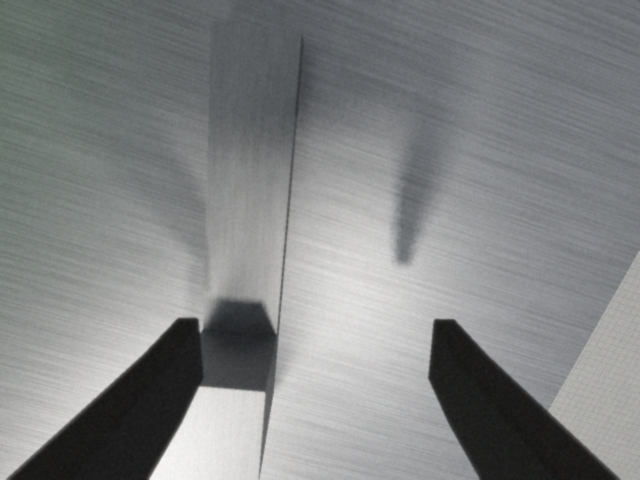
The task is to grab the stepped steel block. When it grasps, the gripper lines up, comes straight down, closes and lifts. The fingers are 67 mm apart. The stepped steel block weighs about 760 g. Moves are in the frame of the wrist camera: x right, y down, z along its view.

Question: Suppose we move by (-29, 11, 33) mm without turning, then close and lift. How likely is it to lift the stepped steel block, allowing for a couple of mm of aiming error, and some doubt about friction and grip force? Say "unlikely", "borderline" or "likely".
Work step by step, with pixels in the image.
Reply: Open fingertips: (150, 355) and (329, 356)
Their height above the table: 20 mm
Way in: clear.
The fingers overlap it by 30 mm from their tips.
Width at the pads: 29 mm
Once gripped, the pads press on it head-on.
Weight: about 760 g
Center of mass: (241, 299), 20 mm horizontally from the middle of where it's gripped
The pads can hold that.
Answer: likely
